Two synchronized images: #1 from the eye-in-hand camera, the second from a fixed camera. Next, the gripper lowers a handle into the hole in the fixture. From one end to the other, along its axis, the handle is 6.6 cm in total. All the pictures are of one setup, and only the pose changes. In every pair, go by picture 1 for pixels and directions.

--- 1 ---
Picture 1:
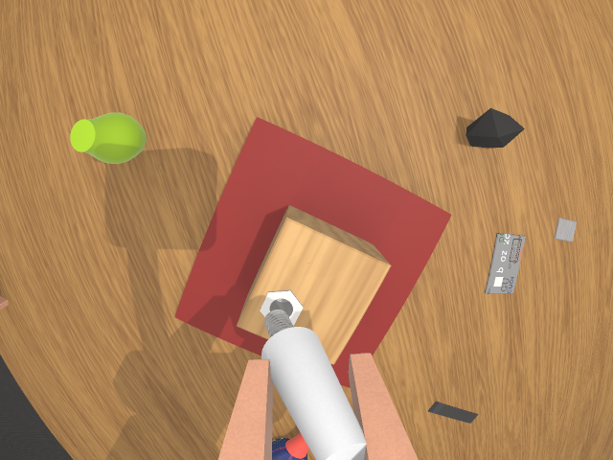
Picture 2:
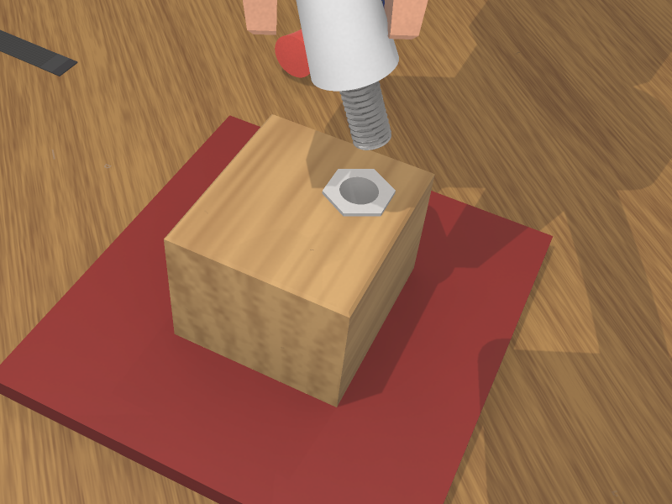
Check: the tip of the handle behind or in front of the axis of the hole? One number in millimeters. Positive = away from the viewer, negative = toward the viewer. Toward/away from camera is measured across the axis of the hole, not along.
-6.7
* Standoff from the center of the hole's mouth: 24.3 mm

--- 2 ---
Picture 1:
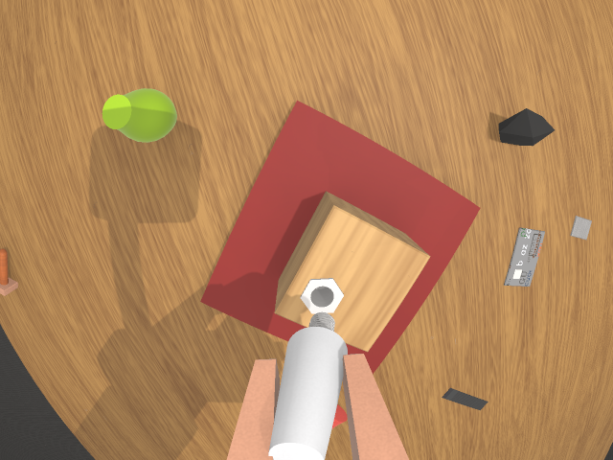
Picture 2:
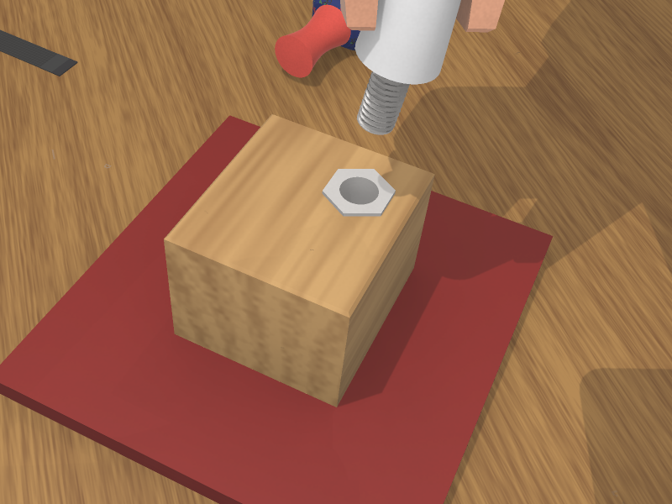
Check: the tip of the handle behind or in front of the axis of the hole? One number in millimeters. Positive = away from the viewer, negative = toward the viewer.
-1.1
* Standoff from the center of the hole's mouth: 24.6 mm

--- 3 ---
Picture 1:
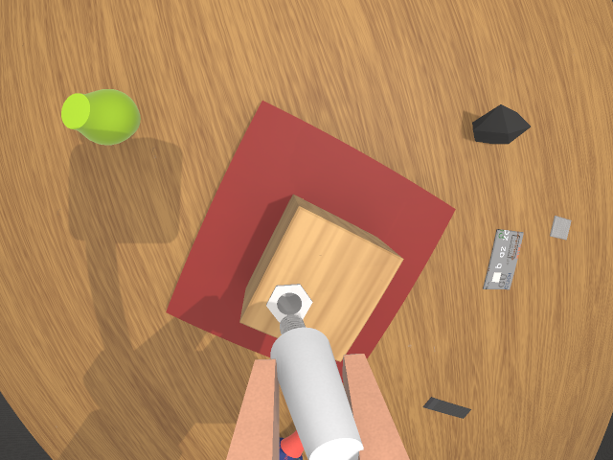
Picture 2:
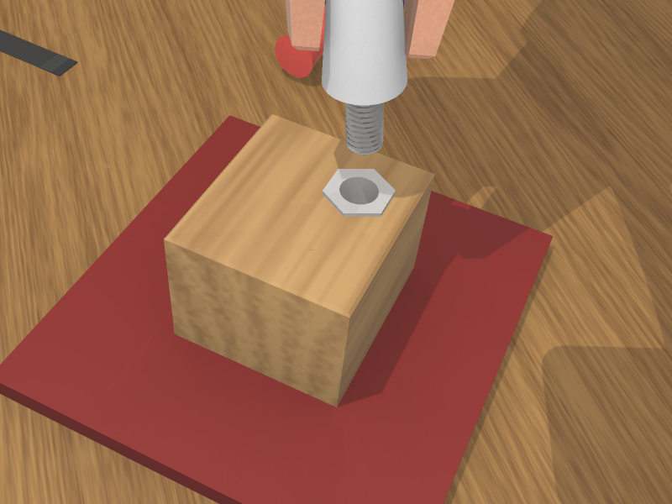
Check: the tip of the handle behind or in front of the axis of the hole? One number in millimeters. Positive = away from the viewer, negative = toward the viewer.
1.9
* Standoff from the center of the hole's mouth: 15.3 mm

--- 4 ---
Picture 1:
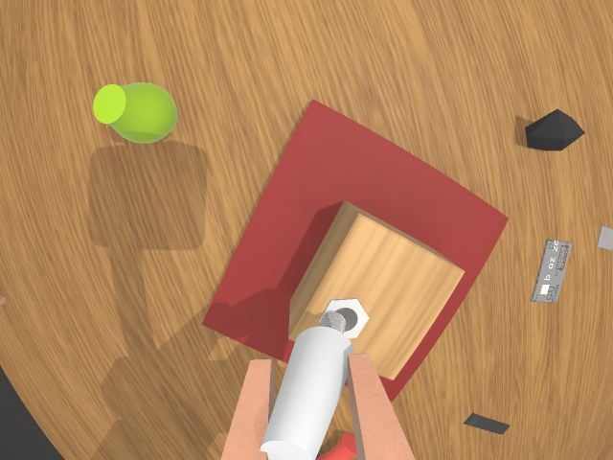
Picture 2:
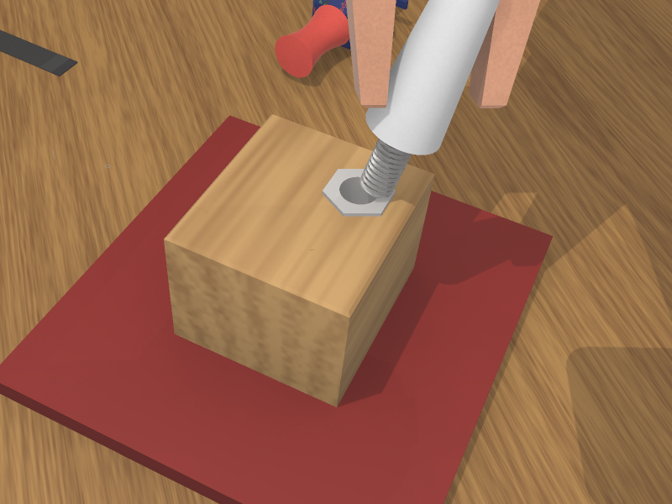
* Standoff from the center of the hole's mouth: 1.4 mm

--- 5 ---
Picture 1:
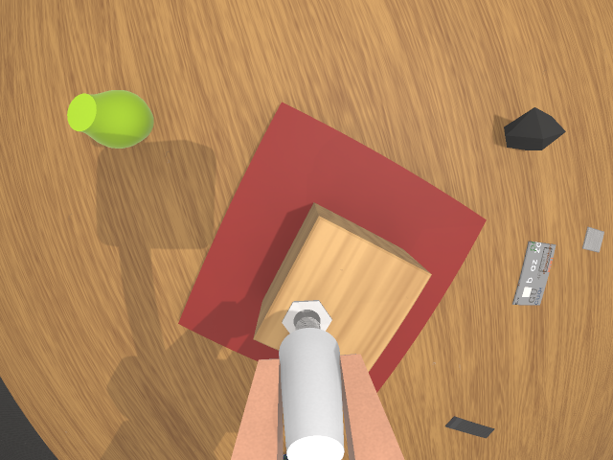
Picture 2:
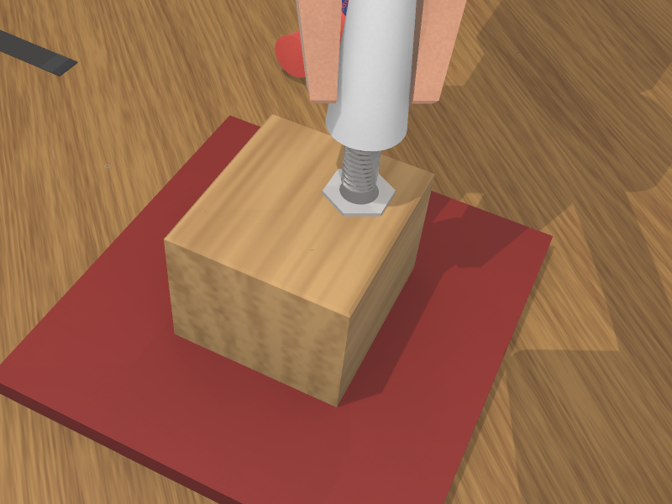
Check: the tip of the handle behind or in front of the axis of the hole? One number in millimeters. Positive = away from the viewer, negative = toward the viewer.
1.5
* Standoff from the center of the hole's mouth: 2.0 mm
